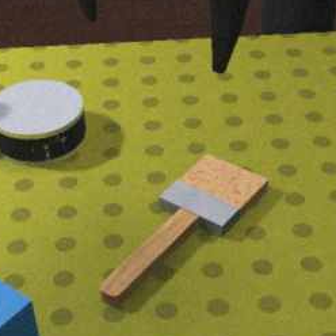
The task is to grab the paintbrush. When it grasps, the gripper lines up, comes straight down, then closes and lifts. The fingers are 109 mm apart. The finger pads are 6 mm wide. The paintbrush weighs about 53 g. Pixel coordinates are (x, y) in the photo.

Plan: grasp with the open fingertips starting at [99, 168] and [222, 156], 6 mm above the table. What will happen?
A finger catches its edge, and pushes it aside.
